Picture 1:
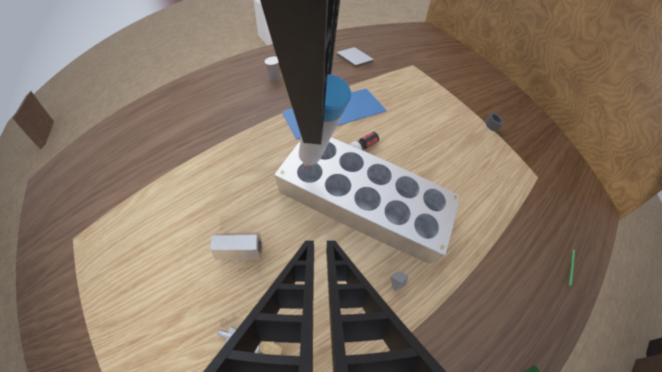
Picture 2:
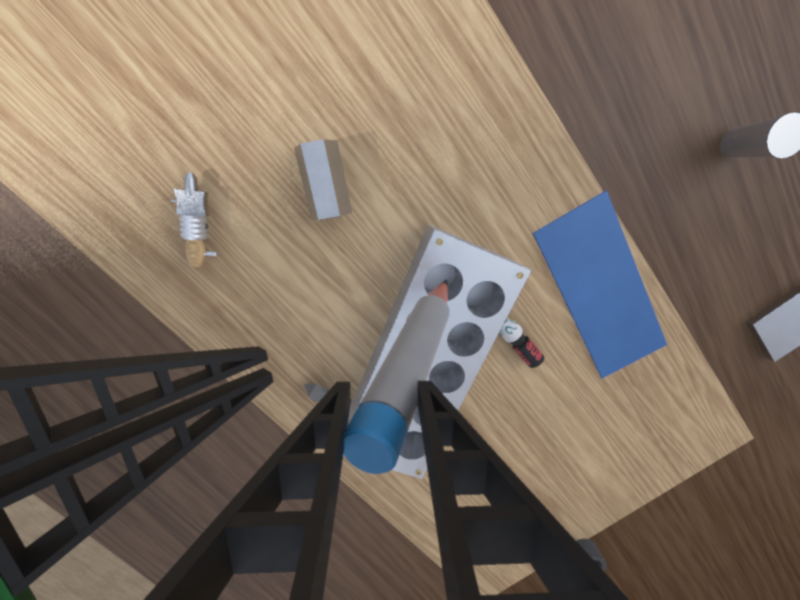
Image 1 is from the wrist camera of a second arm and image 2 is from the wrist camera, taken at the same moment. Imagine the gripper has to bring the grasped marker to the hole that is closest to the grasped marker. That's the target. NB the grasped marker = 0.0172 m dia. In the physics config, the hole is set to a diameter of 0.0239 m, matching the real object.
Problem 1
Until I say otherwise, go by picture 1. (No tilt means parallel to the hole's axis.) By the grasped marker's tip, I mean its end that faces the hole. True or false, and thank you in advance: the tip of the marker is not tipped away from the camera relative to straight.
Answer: False
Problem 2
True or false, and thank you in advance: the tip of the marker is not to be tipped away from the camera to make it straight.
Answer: True
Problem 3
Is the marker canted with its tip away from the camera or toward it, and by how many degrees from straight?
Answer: Tip away from the camera, 21°
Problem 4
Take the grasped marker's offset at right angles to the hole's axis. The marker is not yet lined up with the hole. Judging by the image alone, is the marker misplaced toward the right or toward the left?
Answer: Toward the left
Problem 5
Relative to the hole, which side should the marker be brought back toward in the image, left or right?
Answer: Right
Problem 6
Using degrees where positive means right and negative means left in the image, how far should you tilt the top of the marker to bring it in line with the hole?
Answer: -6°
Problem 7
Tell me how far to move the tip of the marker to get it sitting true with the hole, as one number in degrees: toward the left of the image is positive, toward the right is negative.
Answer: -6°
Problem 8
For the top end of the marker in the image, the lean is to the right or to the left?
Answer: right
